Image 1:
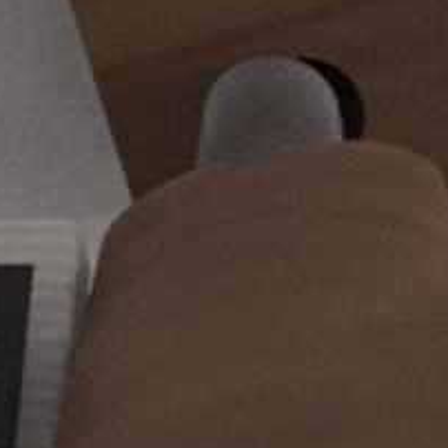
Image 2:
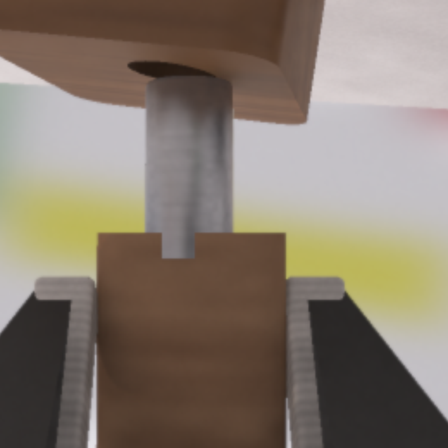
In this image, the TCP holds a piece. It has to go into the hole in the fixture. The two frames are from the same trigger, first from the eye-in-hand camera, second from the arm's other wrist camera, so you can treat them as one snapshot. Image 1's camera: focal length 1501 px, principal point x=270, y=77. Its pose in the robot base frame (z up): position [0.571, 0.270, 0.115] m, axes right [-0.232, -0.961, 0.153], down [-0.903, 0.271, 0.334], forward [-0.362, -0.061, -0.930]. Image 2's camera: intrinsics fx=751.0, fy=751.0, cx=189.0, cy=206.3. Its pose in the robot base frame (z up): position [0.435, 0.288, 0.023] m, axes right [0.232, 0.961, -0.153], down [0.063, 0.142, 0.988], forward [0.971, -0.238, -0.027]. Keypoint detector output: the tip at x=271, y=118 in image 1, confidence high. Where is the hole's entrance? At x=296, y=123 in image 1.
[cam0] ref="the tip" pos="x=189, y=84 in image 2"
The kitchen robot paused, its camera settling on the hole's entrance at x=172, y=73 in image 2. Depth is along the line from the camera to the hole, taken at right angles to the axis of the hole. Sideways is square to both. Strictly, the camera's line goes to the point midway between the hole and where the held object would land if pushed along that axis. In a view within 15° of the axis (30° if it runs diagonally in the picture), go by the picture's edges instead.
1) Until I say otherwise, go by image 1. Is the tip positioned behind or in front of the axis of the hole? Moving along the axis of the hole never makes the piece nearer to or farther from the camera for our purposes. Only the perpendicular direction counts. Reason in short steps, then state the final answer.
Image 1: tip at x=271, y=118, hole at x=296, y=123
Image 2: tip at x=189, y=84, hole at x=172, y=73
Let g be the gap along the axis, d the offset away from image 1's camera, and s the offset to the right in image 1
s ≈ -1.7 mm
In image 1 it looks -1.2 mm out along the axis: 0.4 g + 0.92 d + 0.02 s = -1.2
In image 2 it looks 1.0 mm out along the axis: 0.98 g - 0.18 d + 0.08 s = 1.0
Solving: g = 0.9 mm, d = -1.6 mm
Answer: in front
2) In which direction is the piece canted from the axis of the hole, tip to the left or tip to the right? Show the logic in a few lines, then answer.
Tip at x=271, y=118
30 mm back along its center line: x=271, y=301
If it were straight, that would be at x=346, y=295
The difference has a component of 71.1 px to the left
At about 16.44 px/mm, that's 71.1 / 16.44 = 4.3 mm
Its back end leans asin(4.3 / 30) = 8° that way, so its tip points to the right
Answer: right
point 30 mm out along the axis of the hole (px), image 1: x=378, y=299
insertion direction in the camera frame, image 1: [-0.15, -0.33, 0.93]
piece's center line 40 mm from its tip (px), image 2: x=189, y=407
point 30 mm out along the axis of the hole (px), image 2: x=135, y=313
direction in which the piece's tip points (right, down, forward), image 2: [0.00, -1.00, 0.04]
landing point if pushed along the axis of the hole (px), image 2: x=190, y=77
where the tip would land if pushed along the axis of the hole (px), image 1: x=269, y=114
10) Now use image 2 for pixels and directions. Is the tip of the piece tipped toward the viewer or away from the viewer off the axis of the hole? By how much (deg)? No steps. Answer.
away, 1°
